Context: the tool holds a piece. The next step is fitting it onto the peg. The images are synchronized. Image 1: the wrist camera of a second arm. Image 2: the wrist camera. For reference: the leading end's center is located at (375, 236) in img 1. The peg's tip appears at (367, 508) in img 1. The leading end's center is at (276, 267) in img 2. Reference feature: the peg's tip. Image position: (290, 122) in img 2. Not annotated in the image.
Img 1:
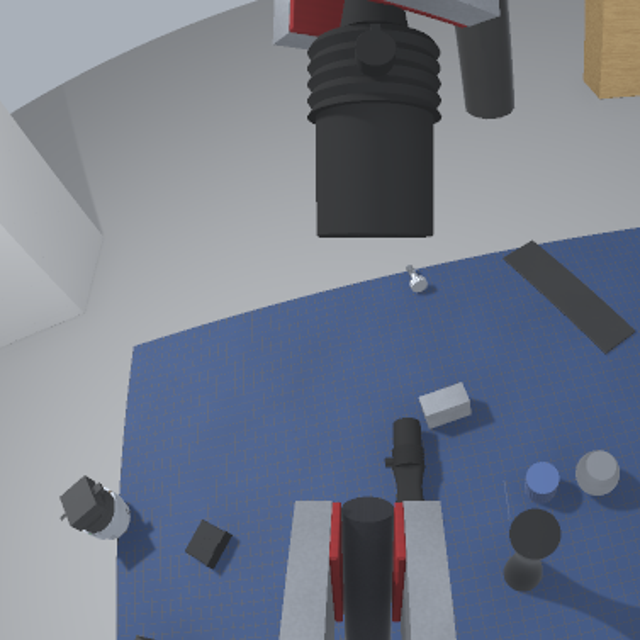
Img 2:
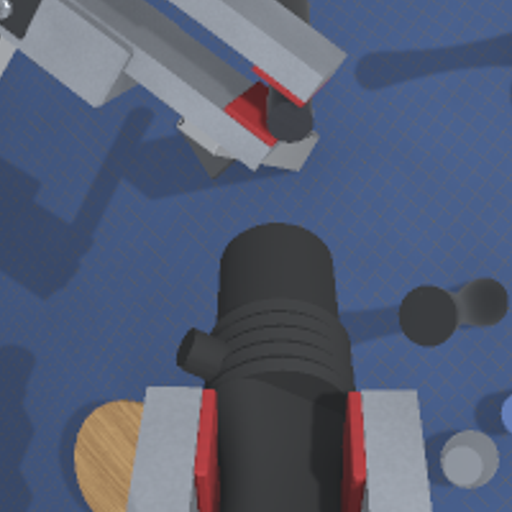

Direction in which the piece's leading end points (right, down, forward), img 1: [0.01, 0.95, 0.31]
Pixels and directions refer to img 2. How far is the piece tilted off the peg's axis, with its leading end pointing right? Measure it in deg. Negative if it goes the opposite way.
-1.9
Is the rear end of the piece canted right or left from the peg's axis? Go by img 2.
Right
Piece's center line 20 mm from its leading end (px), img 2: (278, 348)
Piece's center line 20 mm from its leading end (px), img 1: (374, 122)
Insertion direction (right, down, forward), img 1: [0.00, 0.94, 0.34]
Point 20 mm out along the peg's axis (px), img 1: (367, 414)
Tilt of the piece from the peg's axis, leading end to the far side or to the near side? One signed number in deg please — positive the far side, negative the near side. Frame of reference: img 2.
-0.8
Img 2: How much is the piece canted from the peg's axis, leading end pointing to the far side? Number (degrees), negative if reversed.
-0.8
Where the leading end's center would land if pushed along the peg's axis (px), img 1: (374, 513)
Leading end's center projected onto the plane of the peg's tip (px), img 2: (280, 122)
